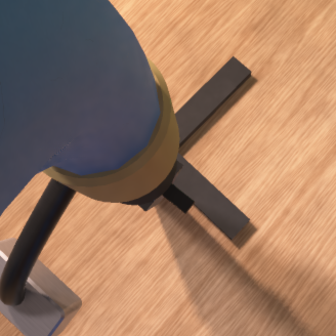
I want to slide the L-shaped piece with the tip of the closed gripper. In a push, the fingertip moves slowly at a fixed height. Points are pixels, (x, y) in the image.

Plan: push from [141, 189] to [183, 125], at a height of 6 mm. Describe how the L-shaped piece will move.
It slides, and turns clockwise by about 20° (seen from above).
